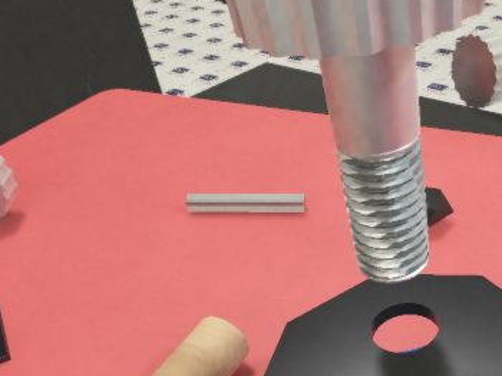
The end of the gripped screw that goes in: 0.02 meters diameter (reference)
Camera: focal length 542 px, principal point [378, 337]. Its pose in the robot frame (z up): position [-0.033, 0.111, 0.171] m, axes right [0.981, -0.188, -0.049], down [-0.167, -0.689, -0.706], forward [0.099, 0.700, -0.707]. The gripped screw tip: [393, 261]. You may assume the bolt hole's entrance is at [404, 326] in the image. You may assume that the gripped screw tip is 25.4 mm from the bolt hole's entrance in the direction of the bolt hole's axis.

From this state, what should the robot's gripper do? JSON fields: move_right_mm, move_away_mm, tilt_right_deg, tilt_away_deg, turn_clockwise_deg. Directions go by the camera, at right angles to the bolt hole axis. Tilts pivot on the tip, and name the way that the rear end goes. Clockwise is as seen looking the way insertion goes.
{"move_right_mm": 0.0, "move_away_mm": 0.0, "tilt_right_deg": -1, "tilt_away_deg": 1, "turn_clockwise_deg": 0}
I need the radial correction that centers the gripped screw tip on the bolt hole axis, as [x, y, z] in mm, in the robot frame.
[0.0, 0.0, 0.0]
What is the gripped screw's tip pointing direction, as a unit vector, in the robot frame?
[0.08, 0.02, -1.00]
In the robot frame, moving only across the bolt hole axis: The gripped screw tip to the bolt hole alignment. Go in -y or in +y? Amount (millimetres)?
0.0 mm
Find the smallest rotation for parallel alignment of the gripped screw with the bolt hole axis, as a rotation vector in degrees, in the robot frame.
[-1, -1, 0]
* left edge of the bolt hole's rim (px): [370, 332]
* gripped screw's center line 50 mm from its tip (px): [368, 69]
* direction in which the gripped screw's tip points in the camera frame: [0.12, 0.68, 0.72]
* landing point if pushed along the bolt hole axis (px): [404, 326]
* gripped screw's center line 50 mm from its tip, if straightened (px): [362, 69]
